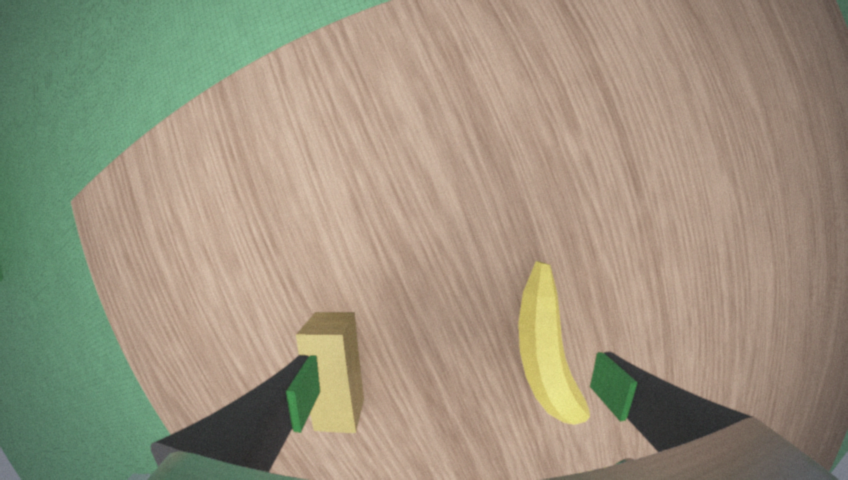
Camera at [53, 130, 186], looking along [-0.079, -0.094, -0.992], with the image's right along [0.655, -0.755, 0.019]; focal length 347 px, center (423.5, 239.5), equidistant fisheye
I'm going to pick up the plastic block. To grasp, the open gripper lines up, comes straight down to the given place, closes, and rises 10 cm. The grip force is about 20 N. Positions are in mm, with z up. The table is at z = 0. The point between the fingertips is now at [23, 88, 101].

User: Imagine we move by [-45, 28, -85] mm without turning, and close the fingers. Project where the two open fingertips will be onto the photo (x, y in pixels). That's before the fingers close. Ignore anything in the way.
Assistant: [274, 319] and [422, 327]

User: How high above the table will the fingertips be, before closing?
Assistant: 16 mm

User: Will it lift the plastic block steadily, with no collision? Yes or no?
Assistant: Yes

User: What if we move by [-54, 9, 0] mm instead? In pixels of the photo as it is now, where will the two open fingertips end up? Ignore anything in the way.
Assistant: [221, 444] and [450, 469]

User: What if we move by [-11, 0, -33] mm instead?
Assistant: [325, 351] and [535, 352]

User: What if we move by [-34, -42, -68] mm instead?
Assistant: [381, 400] and [533, 397]

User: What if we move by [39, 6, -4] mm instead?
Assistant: [390, 256] and [652, 258]

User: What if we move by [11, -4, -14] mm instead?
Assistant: [361, 337] and [602, 332]

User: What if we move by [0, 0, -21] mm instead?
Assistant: [335, 344] and [566, 343]
